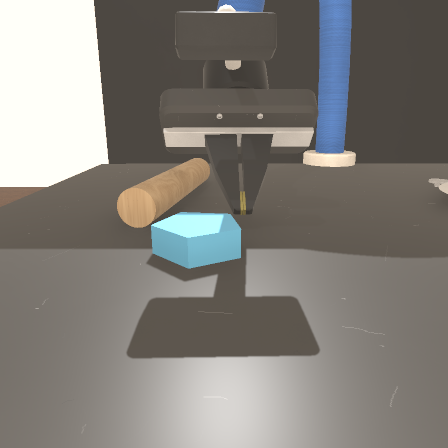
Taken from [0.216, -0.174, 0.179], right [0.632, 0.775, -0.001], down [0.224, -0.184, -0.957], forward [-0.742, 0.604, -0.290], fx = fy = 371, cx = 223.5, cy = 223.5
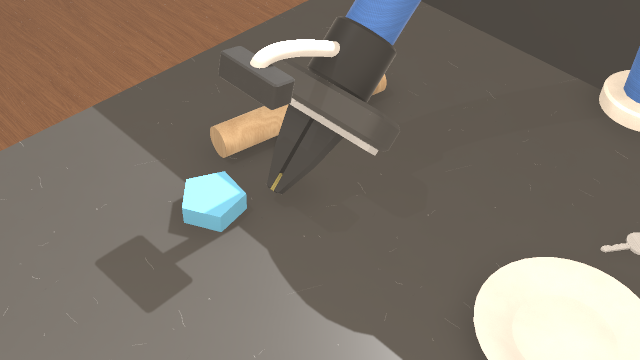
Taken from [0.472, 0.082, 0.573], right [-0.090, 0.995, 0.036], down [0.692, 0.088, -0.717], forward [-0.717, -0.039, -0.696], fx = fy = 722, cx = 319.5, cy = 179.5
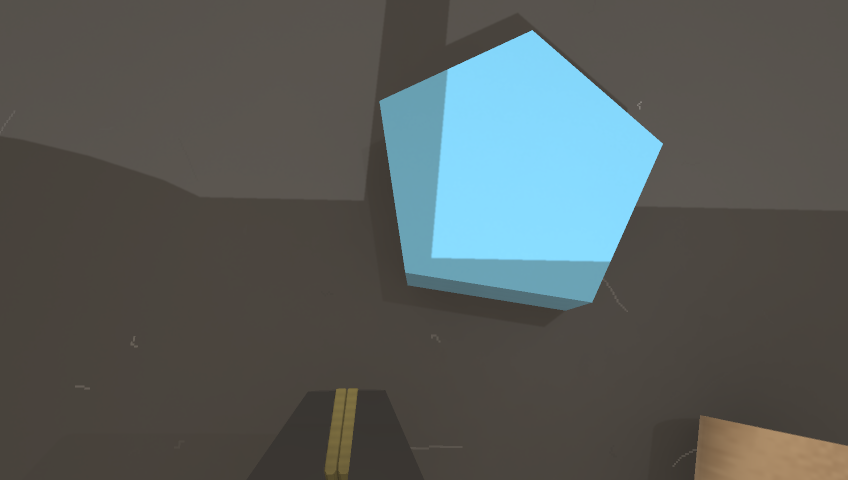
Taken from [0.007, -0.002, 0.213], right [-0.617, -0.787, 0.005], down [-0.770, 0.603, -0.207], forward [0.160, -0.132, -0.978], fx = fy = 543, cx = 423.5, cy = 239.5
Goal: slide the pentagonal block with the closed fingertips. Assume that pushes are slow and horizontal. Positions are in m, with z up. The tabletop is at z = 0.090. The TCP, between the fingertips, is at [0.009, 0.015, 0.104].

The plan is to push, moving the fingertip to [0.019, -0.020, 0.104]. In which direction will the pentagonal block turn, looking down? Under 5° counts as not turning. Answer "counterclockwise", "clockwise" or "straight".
straight

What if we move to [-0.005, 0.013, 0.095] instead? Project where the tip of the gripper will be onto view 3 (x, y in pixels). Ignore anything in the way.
[401, 448]

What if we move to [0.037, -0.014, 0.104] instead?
[379, 200]
